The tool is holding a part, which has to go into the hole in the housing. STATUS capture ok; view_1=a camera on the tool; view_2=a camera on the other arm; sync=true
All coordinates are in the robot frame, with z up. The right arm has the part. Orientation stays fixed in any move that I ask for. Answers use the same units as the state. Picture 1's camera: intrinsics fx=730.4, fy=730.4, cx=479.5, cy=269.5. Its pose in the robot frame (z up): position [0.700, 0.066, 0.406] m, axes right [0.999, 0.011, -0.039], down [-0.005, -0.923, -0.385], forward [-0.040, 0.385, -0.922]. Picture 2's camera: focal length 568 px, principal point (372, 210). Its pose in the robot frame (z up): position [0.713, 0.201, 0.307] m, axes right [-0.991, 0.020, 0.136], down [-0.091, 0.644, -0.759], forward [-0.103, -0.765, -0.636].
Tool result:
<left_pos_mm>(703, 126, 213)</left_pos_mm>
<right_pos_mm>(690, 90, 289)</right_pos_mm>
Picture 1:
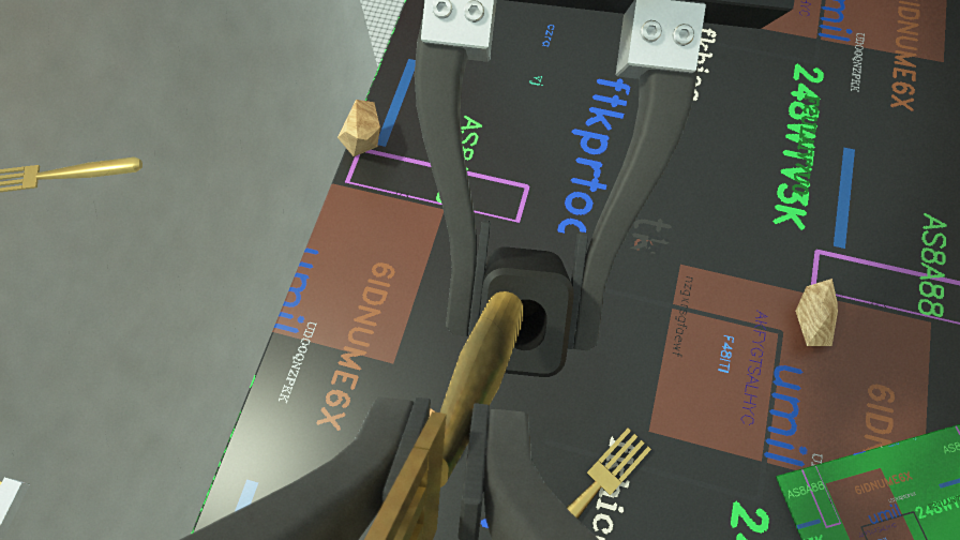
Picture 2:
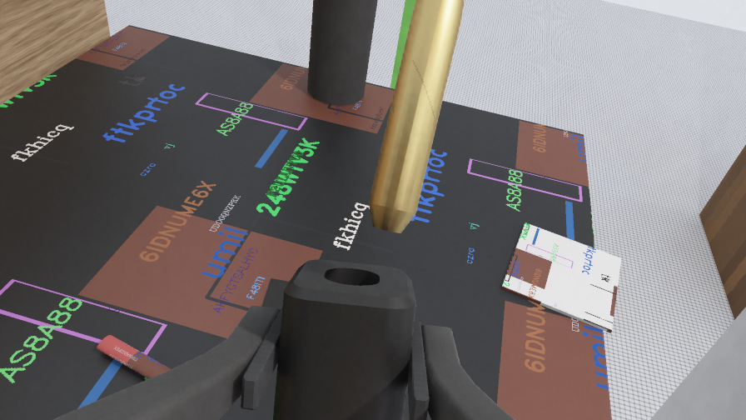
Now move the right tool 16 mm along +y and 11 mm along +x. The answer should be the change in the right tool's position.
(11, 16, 0)
